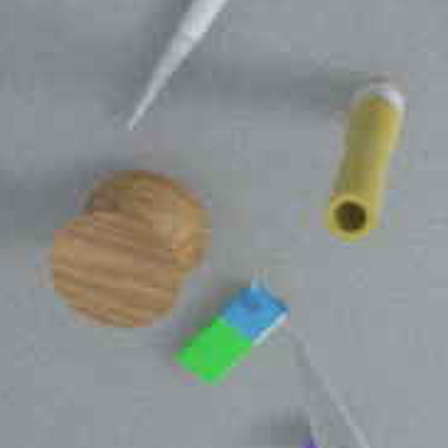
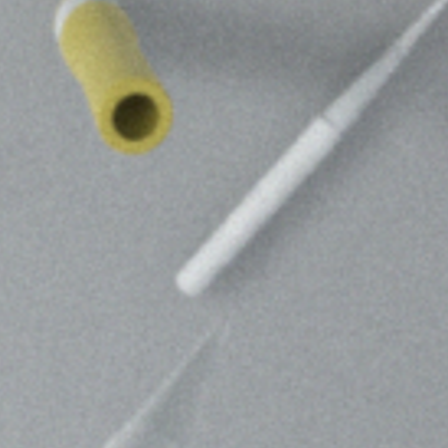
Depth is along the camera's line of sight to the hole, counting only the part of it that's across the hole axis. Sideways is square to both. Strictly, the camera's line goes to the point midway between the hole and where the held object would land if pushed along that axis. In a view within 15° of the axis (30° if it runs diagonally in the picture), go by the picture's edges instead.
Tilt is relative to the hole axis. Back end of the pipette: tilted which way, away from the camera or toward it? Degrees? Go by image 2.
Toward the camera, 11.5°

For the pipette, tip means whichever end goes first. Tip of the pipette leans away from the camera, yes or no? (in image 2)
Yes

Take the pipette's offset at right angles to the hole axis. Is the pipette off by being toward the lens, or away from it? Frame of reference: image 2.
Away from the lens, 8.9 mm.

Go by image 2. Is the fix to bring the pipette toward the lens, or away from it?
Toward the lens, 8.9 mm.

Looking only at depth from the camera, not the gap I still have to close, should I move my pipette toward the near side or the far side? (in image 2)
Toward the near side.

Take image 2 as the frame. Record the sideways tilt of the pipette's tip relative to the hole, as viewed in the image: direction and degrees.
Right, 17.7°
